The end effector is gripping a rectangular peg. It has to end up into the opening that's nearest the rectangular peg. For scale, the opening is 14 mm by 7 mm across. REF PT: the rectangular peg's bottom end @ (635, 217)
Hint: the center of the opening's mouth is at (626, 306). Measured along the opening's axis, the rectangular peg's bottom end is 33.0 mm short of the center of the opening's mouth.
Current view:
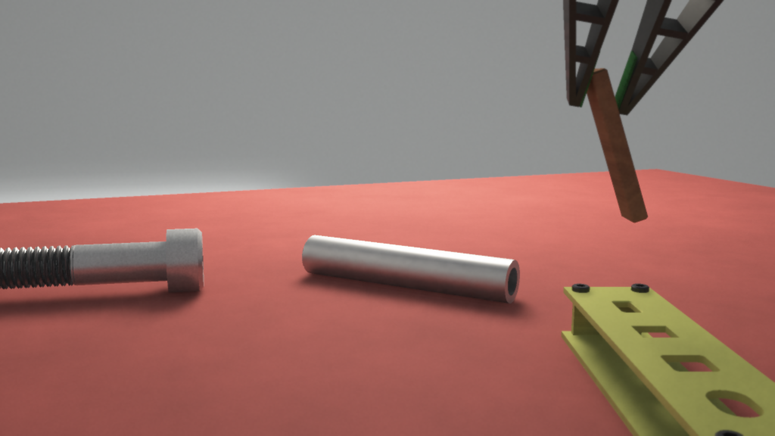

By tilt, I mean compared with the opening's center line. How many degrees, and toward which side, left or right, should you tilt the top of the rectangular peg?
17.8 degrees, right
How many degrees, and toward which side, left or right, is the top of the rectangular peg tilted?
17.8 degrees, left
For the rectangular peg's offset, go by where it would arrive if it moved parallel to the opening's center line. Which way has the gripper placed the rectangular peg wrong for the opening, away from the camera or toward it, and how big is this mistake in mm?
Away from the camera, 3.6 mm.
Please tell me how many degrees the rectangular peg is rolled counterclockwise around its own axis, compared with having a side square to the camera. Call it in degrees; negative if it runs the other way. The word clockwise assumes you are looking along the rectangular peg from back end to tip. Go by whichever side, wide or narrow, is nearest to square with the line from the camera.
15.2
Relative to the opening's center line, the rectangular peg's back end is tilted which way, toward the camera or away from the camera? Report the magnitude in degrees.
toward, 6.8°
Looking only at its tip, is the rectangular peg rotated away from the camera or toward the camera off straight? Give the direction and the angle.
Away from the camera, 6.8°
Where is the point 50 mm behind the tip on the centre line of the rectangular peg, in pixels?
(598, 87)
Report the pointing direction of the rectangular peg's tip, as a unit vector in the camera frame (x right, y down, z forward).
[0.32, 0.93, 0.18]
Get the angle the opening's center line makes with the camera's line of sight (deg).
73.8°
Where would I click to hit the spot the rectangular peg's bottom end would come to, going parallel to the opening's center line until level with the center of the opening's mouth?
(629, 304)
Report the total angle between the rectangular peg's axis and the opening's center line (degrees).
19.0°
